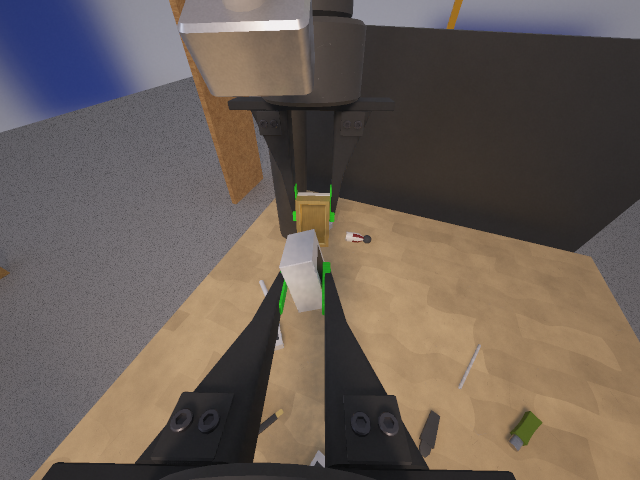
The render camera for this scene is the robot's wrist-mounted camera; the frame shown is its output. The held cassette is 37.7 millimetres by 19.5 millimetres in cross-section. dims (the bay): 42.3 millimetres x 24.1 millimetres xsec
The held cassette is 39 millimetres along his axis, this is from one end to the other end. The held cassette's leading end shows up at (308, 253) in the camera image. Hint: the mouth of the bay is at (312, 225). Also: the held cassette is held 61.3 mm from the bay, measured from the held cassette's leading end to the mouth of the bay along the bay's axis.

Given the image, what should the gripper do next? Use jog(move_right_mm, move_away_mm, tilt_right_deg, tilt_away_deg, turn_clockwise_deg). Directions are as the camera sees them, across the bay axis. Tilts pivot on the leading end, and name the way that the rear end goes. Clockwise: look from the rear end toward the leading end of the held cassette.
jog(-0.2, 8.1, -2, 1, 15)
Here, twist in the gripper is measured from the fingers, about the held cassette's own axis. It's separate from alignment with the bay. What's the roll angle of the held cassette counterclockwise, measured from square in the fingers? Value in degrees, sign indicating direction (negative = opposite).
15
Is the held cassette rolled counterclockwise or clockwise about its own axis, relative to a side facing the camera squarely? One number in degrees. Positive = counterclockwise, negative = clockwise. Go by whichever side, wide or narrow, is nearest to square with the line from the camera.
21
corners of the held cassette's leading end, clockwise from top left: (288, 235), (313, 229), (326, 269), (303, 274)
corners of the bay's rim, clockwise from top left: (299, 204), (325, 205), (324, 243), (301, 243)
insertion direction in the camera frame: [0.05, -0.51, 0.86]
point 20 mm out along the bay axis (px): (311, 235)
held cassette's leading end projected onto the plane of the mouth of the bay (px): (314, 217)
